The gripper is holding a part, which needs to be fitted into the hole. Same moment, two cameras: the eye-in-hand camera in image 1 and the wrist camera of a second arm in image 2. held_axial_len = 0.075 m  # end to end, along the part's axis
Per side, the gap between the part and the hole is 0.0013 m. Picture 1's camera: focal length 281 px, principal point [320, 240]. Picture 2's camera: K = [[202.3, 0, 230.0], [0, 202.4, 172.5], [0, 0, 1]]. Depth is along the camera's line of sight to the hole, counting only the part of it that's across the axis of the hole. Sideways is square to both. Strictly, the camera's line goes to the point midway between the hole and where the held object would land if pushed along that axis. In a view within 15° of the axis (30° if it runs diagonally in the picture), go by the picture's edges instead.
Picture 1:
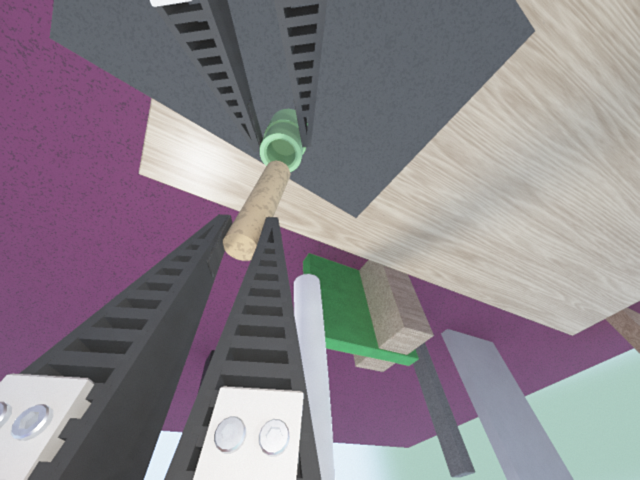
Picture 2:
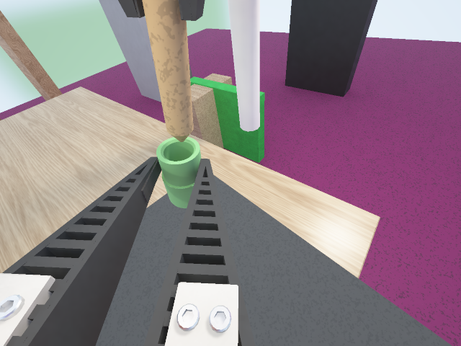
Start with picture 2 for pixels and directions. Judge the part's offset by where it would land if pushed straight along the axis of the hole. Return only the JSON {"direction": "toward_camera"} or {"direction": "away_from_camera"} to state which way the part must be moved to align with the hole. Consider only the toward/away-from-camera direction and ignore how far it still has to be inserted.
{"direction": "toward_camera"}

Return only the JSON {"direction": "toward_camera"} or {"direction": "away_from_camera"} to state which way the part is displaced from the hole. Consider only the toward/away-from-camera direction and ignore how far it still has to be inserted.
{"direction": "away_from_camera"}

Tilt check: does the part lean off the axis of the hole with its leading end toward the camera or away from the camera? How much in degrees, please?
Away, 2°

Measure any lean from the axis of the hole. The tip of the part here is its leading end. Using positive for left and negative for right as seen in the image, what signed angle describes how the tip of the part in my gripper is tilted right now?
4°

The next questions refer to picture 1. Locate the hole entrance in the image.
[280, 154]

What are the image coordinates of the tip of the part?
[281, 165]

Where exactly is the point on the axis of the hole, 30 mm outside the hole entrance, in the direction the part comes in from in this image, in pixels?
[271, 179]

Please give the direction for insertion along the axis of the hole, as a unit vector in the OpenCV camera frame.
[0.05, -0.66, 0.75]

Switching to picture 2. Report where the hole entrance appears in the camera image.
[178, 149]

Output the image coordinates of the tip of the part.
[181, 140]

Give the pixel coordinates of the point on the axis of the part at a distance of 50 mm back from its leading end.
[169, 46]

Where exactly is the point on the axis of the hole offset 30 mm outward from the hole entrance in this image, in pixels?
[166, 100]

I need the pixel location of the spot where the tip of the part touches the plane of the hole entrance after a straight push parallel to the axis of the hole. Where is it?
[182, 142]

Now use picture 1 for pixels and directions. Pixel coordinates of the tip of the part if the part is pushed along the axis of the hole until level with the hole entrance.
[281, 164]

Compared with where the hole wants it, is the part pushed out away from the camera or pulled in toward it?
Pushed out
